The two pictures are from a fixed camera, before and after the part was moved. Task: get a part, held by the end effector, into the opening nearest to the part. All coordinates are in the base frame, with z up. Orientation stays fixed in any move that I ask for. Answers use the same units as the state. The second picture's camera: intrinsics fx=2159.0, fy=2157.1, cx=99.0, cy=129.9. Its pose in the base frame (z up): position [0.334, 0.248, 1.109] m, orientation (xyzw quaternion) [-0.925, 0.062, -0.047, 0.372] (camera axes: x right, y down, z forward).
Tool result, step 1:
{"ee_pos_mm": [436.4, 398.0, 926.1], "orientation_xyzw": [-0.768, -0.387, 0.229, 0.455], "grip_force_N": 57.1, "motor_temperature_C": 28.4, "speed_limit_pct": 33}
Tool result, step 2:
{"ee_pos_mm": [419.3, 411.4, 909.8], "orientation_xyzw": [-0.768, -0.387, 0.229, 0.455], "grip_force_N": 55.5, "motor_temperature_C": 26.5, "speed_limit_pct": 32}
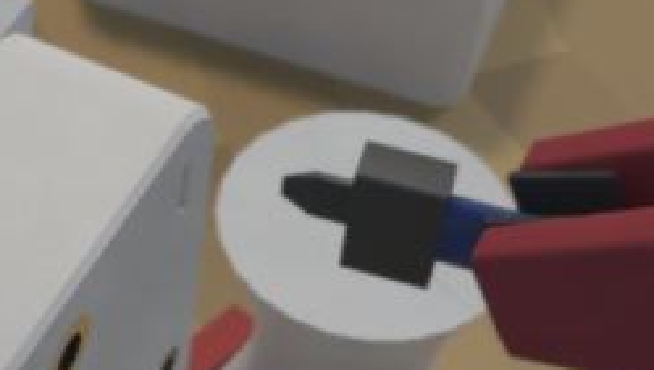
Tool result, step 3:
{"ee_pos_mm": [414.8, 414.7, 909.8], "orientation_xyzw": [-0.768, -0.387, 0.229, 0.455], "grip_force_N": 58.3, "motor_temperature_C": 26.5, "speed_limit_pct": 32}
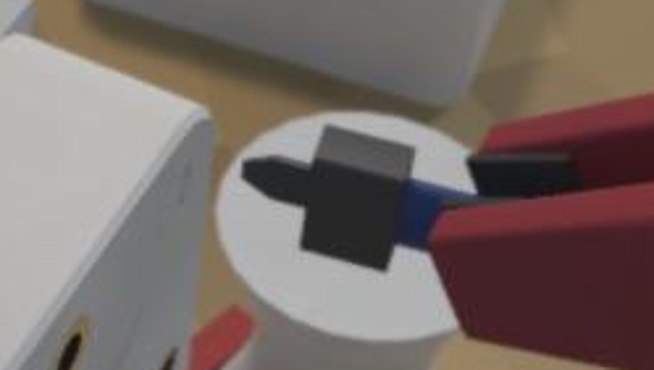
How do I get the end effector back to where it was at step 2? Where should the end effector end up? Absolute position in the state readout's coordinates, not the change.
[419.3, 411.4, 909.8]
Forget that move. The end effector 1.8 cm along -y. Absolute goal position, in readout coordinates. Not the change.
[414.8, 396.7, 909.8]
